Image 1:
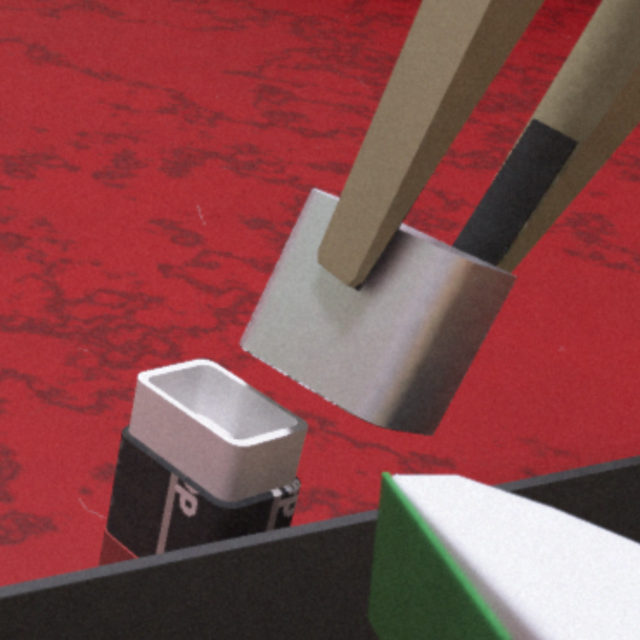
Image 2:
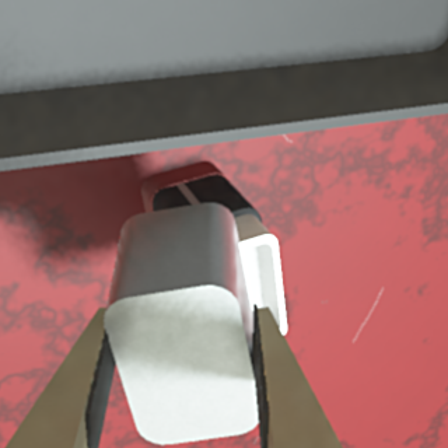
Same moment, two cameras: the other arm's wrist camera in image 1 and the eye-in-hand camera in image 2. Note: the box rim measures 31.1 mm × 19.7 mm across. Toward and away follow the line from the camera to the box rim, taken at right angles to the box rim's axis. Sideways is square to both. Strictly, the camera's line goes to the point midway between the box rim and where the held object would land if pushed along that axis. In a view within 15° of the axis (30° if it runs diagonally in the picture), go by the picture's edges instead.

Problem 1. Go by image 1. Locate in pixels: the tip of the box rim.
(221, 400)
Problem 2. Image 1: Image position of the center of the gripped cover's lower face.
(334, 389)
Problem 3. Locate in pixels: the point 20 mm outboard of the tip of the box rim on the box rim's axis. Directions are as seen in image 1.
(240, 306)
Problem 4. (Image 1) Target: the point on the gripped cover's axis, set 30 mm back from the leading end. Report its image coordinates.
(407, 242)
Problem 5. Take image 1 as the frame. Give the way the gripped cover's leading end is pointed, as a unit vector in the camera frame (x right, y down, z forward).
[-0.37, 0.88, 0.30]
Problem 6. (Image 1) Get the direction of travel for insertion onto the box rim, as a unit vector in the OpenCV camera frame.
[-0.10, 0.86, 0.50]
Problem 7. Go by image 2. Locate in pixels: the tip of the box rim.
(244, 298)
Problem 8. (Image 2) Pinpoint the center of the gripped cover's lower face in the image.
(189, 278)
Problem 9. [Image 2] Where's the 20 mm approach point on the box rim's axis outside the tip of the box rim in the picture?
(277, 342)
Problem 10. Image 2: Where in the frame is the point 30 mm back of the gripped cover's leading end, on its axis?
(185, 363)
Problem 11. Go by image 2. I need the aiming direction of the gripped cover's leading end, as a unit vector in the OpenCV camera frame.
[-0.01, -0.54, 0.84]
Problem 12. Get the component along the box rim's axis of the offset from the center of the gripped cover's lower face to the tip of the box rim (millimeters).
7 mm
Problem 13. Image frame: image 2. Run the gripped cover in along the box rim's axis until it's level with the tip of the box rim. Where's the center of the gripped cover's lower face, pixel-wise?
(180, 265)
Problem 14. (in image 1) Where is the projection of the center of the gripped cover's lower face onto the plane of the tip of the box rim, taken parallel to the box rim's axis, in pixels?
(326, 419)
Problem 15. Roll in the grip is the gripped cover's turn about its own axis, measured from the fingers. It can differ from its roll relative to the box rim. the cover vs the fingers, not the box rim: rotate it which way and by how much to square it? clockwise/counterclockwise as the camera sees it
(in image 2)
clockwise, 10.4°
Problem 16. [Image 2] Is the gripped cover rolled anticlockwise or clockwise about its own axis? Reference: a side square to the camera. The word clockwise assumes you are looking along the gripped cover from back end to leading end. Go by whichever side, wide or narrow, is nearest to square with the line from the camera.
anticlockwise
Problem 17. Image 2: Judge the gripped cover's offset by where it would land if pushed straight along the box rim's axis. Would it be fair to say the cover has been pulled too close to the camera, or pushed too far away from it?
pulled
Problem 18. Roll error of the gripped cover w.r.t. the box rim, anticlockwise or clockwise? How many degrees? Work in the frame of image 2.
anticlockwise, 2.7°
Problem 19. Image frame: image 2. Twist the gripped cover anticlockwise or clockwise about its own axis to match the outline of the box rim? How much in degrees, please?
clockwise, 2.7°
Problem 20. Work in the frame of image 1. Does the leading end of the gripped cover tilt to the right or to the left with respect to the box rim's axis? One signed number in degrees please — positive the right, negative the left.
-12.7
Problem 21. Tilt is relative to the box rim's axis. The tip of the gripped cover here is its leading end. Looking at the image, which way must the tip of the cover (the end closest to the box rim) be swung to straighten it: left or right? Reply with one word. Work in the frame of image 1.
right
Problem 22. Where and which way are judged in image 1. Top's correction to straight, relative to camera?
15.2° toward the camera.
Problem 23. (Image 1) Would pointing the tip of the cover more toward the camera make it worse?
Yes
